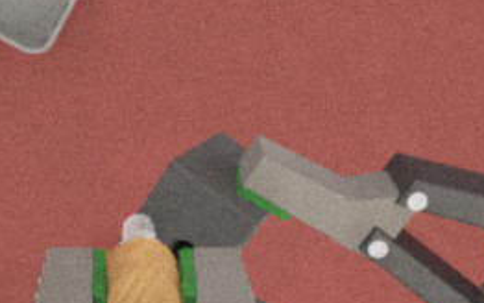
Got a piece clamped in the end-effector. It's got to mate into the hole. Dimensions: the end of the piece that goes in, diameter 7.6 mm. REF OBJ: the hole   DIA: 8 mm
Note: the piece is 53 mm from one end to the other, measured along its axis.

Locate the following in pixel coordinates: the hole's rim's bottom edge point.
(182, 271)
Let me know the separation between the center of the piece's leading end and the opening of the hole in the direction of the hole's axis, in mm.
1 mm
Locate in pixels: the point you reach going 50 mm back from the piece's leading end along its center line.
(143, 299)
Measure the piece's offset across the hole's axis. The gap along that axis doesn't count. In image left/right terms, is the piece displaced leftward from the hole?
Yes
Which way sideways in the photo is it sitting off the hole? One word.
left
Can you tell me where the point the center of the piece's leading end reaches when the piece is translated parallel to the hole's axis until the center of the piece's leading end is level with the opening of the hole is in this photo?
(140, 227)
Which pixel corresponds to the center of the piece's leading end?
(138, 228)
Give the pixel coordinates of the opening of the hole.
(182, 256)
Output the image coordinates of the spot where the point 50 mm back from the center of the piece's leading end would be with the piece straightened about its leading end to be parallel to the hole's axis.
(54, 291)
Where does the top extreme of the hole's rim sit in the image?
(182, 240)
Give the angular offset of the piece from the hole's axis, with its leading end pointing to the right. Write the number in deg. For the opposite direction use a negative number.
-20
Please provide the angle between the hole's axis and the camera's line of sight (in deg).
23 degrees
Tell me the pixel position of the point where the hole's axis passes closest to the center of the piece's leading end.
(180, 257)
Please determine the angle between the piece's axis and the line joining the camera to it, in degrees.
16 degrees
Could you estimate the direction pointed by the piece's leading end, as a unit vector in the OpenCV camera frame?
[0.01, -0.26, 0.97]
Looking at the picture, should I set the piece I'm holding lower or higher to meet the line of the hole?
lower
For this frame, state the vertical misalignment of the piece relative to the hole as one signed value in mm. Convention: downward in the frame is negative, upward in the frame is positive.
+6 mm
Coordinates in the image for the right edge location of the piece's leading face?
(154, 228)
